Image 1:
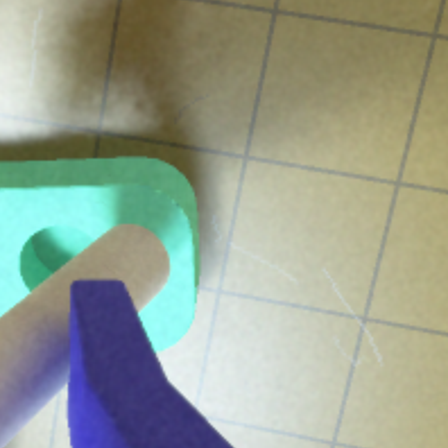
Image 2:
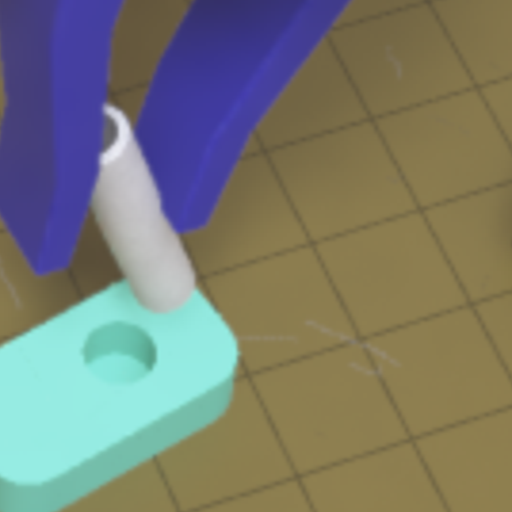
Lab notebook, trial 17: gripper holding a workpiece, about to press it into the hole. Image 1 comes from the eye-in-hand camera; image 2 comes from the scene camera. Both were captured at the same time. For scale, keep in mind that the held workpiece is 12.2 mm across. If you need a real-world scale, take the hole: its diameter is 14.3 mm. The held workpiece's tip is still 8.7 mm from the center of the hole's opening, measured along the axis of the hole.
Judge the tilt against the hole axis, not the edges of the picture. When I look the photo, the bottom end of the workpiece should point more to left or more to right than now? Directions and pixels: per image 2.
left

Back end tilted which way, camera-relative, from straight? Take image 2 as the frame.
Toward the camera.

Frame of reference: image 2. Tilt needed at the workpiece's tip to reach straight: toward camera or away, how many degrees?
Toward, 9°

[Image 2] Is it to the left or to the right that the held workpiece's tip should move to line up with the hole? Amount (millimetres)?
left, 7 mm

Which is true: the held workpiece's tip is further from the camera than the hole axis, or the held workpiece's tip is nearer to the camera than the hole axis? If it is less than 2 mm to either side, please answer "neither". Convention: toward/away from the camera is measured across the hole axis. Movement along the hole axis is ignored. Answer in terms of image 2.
further

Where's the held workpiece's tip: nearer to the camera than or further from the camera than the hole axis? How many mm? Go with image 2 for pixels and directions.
further, 11 mm

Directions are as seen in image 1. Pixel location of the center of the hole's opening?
(62, 266)

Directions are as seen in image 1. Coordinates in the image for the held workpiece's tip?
(132, 261)

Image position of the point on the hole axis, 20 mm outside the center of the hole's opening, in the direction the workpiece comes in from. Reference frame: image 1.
(41, 317)

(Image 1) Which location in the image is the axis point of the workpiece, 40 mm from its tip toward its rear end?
(13, 368)

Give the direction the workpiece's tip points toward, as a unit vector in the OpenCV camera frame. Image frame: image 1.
[0.47, -0.30, 0.83]

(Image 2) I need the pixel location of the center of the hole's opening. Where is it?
(119, 352)

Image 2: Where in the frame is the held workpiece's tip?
(163, 284)

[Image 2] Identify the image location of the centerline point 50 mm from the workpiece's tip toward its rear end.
(110, 168)

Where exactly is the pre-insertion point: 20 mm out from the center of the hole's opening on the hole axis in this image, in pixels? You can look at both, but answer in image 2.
(124, 297)

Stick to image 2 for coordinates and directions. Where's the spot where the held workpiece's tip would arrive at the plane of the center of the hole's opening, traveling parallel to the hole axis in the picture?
(161, 308)

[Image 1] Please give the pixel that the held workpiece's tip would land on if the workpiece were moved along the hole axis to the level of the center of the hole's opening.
(137, 241)

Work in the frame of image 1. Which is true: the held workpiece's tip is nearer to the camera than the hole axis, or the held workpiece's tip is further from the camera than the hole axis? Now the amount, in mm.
nearer, 8 mm

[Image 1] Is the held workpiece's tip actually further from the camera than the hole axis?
no
